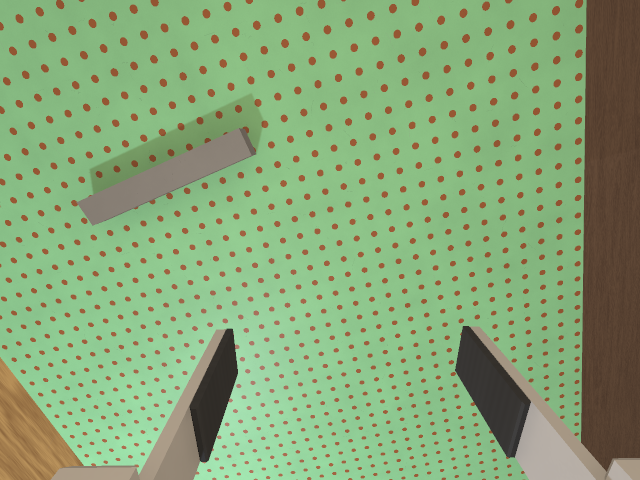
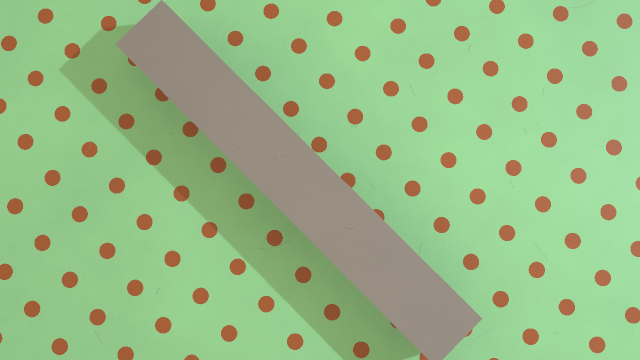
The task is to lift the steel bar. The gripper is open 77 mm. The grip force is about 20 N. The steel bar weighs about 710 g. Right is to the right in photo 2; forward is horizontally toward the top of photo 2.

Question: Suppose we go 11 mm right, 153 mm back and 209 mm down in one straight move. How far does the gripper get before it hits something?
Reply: About 231 mm
